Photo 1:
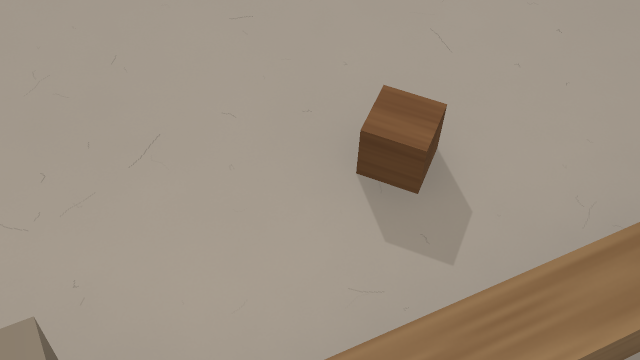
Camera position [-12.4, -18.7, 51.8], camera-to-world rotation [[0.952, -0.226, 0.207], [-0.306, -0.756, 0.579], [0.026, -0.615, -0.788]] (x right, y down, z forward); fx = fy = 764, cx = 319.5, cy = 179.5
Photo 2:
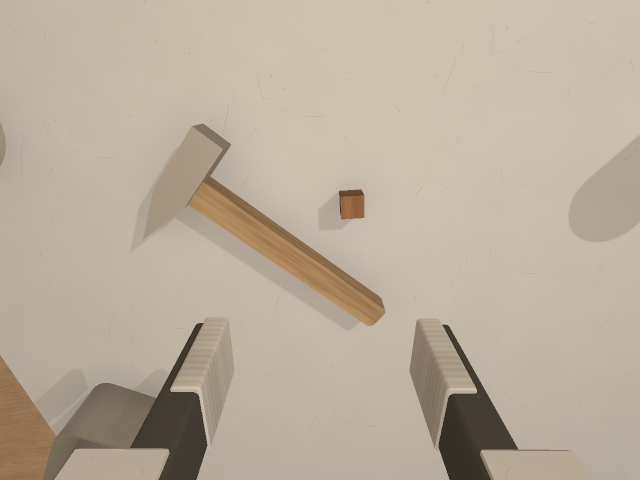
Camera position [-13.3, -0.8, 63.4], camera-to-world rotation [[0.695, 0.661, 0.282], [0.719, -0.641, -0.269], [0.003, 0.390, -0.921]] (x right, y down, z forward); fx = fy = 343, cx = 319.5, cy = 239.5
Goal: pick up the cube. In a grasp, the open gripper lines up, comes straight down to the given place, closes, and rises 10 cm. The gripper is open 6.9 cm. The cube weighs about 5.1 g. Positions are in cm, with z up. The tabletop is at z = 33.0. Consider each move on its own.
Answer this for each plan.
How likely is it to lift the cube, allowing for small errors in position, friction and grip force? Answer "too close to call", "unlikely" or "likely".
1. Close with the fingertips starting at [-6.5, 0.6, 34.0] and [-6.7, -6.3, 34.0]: unlikely
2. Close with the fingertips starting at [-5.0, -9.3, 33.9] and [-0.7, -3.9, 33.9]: unlikely
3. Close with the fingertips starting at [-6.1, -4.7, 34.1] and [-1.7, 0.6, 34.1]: unlikely
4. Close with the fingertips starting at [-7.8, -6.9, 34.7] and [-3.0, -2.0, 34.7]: likely
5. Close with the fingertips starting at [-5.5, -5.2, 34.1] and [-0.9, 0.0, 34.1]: unlikely
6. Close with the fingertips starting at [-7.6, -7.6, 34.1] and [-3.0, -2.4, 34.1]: likely
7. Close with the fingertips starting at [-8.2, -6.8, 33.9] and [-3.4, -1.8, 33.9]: likely
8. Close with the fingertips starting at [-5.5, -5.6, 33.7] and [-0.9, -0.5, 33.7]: too close to call
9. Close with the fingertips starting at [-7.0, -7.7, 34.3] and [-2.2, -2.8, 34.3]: likely
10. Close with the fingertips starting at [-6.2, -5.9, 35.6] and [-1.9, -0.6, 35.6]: unlikely
